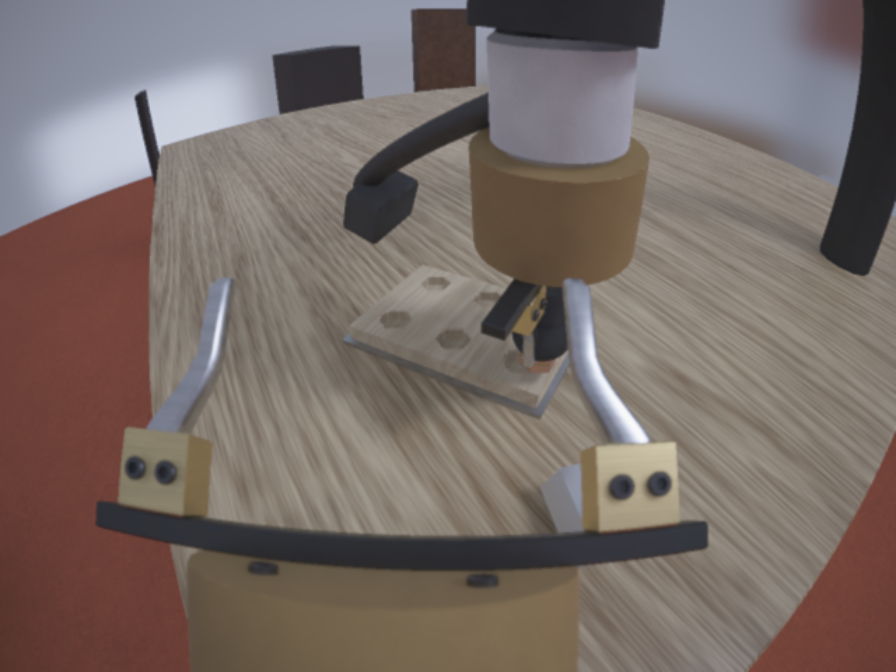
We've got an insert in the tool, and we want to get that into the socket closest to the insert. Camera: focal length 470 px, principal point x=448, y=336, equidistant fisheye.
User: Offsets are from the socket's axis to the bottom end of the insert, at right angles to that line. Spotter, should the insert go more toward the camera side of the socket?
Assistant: No

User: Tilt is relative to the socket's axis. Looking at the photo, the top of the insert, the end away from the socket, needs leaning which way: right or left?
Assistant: left

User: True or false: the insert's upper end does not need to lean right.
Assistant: true

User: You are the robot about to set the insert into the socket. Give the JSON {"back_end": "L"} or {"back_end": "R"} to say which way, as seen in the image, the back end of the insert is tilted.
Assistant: {"back_end": "R"}

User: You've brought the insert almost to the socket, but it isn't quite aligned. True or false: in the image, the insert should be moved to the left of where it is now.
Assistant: True

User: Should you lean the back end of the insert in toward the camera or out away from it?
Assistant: toward

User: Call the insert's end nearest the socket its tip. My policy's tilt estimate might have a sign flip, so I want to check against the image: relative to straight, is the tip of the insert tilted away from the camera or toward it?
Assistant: The tip is tilted toward the camera.

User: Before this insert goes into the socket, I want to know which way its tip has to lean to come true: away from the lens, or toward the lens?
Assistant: Away from the lens
